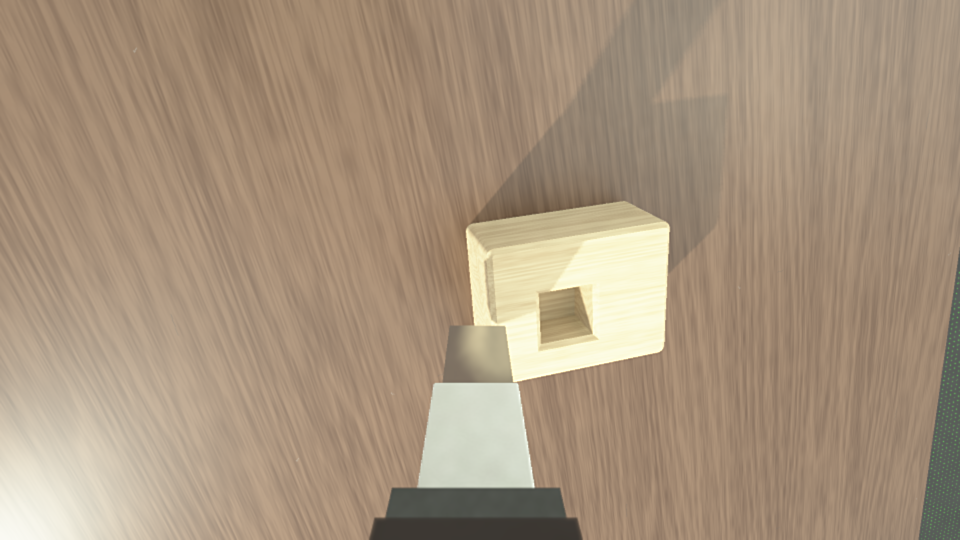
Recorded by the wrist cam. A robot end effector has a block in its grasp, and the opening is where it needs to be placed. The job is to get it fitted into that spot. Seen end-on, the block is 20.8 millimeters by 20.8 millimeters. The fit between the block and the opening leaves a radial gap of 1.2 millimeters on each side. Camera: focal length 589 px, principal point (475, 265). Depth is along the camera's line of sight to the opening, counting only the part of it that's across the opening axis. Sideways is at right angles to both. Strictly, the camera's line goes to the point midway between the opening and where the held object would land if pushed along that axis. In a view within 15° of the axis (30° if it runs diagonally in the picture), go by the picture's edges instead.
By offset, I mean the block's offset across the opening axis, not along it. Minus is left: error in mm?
-37 mm
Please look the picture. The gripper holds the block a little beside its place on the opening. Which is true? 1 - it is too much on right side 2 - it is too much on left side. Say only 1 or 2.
2
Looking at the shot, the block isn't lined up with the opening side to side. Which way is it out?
Left
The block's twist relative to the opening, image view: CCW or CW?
CW
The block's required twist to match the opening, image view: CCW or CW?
CCW
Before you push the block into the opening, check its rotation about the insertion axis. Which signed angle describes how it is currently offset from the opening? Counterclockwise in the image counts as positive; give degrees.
-5°
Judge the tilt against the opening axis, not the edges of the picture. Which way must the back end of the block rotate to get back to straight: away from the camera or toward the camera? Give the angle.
Away from the camera, 13°
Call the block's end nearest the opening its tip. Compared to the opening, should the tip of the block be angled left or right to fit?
Left.
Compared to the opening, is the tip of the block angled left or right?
Right.
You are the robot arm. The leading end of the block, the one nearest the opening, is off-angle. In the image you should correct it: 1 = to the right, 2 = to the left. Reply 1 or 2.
2
